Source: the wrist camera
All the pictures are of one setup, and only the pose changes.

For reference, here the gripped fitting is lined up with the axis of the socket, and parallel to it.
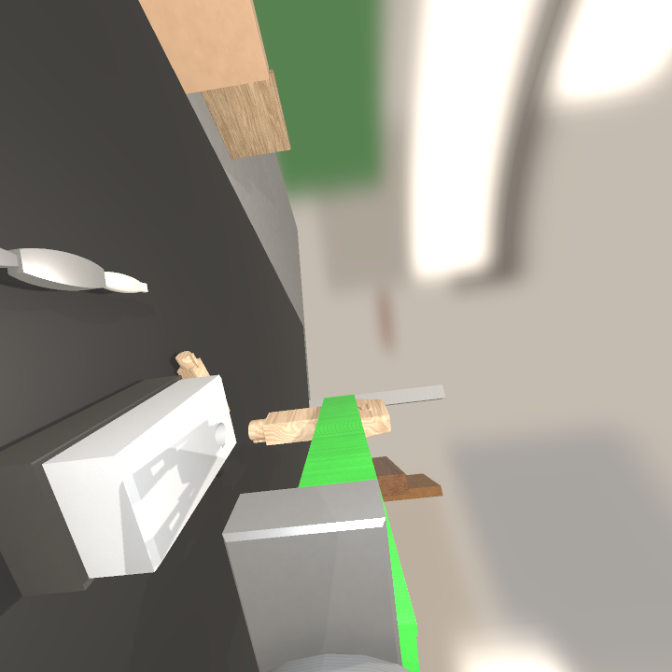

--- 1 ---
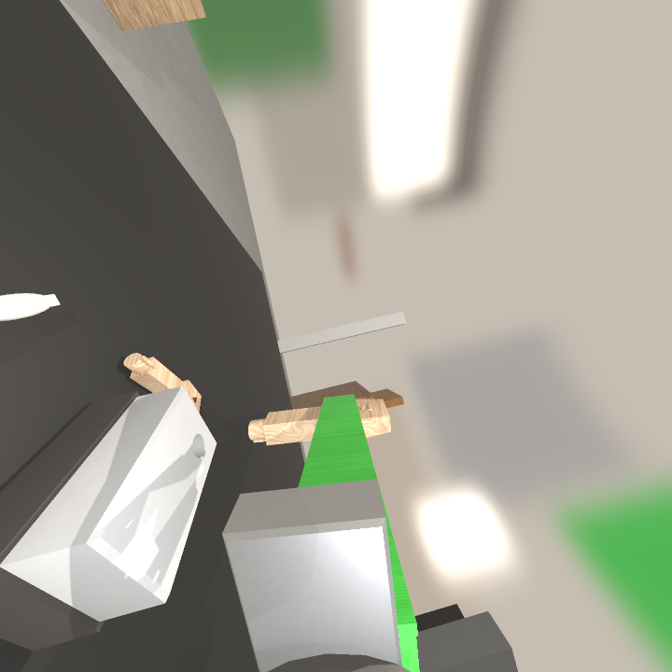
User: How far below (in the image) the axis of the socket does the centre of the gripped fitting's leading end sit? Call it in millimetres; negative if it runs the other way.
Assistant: -1.2
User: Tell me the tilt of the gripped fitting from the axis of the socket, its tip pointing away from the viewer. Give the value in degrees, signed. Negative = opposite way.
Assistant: 3
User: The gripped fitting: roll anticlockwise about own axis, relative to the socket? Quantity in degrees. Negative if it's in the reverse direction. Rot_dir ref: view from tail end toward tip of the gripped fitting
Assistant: -15
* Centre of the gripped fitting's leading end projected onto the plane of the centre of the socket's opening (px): (200,443)

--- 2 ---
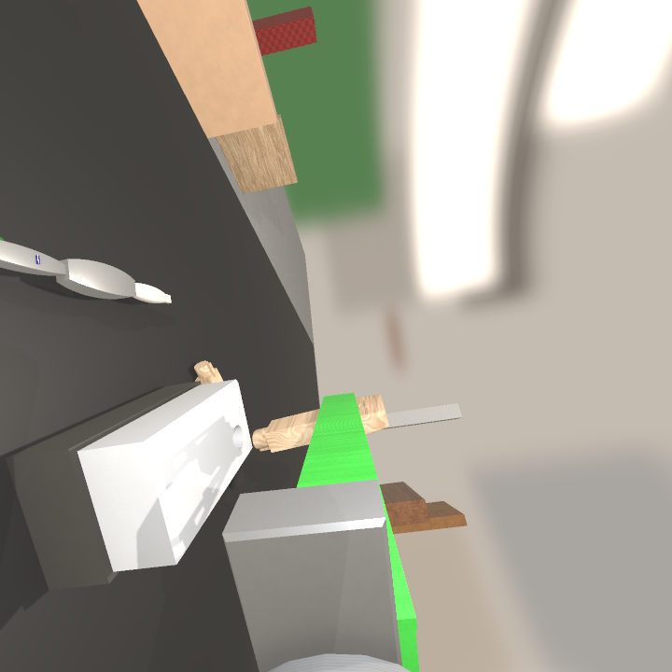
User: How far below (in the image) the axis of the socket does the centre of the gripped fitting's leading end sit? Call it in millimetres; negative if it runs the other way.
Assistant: 3.2
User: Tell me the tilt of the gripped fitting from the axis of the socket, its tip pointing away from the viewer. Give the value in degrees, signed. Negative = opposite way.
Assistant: 6
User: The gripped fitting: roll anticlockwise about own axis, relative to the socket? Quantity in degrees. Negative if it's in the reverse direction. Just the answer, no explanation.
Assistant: 5
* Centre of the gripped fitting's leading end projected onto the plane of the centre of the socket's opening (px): (240,441)
